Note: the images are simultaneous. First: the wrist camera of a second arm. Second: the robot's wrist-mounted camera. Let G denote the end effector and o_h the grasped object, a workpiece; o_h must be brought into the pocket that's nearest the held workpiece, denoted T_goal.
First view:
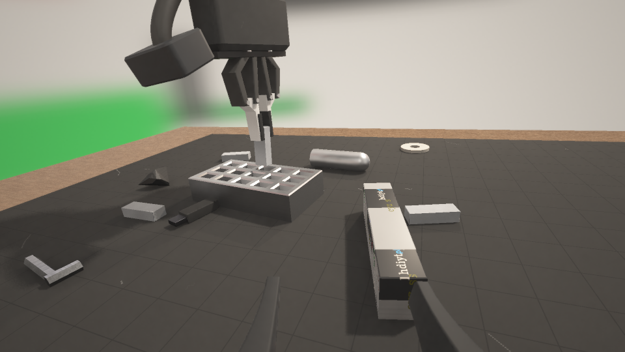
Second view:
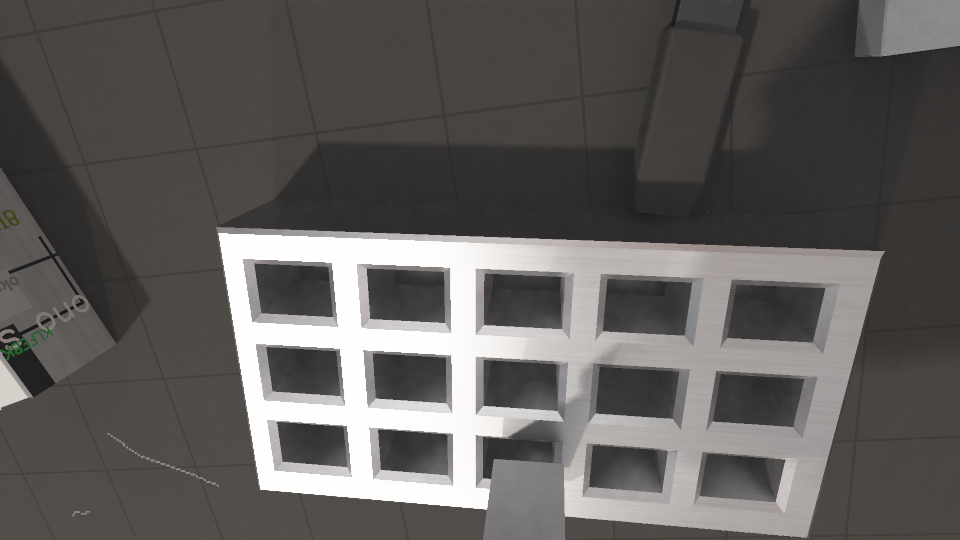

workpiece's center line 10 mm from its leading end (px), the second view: [526, 515]
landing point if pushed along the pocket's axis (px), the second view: [528, 466]
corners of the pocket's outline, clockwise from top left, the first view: [257, 168], [263, 165], [274, 167], [268, 170]
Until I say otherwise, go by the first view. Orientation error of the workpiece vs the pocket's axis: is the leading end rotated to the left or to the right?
left
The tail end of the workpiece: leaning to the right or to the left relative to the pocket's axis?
right
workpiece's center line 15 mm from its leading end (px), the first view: [263, 151]
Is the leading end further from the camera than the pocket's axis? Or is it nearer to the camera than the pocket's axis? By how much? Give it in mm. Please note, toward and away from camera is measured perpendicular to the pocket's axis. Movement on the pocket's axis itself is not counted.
2 mm further
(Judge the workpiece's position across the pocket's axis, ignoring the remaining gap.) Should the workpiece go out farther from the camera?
No
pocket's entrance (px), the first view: [266, 168]
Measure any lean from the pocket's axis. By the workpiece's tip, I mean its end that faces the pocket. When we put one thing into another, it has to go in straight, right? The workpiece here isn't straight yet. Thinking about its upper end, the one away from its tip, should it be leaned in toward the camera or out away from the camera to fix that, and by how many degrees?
In toward the camera, 3 degrees.
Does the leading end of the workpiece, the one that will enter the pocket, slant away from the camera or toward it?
toward
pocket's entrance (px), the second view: [518, 465]
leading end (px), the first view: [263, 164]
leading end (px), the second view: [528, 478]
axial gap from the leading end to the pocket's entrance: 4 mm
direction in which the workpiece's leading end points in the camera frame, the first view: [0.02, 0.96, 0.29]
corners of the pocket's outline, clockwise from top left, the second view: [482, 441], [555, 446], [552, 488], [482, 482]
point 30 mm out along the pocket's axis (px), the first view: [262, 142]
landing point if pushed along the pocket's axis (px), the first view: [264, 167]
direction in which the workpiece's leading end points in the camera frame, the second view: [0.12, -0.42, 0.90]
